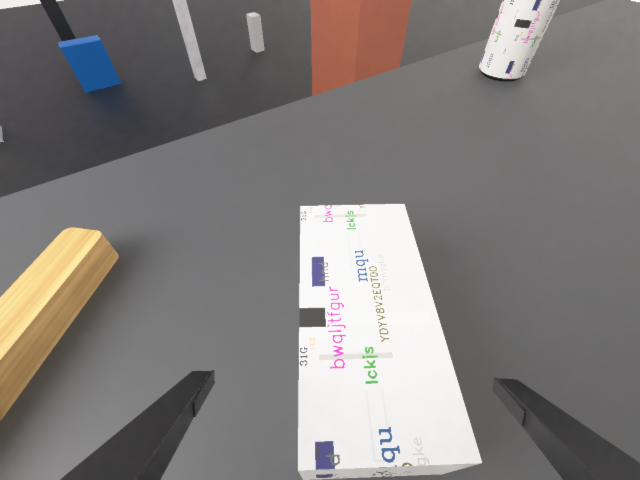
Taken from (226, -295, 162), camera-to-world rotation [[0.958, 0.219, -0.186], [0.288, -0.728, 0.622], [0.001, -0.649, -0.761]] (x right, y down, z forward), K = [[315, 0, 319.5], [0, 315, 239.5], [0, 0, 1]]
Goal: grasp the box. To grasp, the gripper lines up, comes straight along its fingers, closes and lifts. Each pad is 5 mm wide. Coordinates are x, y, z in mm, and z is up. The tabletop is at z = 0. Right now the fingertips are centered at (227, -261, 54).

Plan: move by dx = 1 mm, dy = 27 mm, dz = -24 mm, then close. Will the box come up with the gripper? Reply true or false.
true
